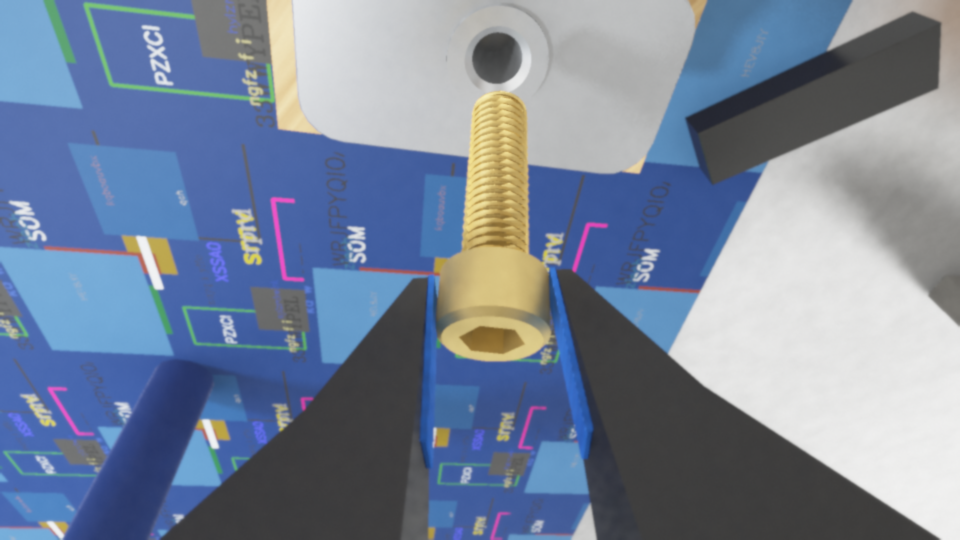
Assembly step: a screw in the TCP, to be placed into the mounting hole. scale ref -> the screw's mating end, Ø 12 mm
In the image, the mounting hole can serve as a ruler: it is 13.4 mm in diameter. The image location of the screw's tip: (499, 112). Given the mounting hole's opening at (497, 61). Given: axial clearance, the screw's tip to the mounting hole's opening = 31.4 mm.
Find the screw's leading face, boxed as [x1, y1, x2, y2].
[473, 89, 526, 132]
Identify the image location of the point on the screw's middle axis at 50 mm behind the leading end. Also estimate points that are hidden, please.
(492, 318)
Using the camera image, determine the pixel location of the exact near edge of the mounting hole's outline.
(493, 35)
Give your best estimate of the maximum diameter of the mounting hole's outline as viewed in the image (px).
53 px
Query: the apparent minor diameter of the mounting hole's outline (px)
50 px
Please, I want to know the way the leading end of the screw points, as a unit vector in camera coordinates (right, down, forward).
[0.04, -0.84, 0.55]
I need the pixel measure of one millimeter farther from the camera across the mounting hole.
3.9
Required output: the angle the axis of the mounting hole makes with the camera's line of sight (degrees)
19°
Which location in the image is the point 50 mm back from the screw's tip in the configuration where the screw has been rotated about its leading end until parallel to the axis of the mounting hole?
(524, 255)
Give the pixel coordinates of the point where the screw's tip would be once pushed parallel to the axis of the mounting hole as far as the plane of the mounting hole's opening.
(491, 62)
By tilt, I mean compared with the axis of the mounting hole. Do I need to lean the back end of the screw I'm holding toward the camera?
Yes.
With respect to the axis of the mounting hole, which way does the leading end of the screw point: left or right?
right
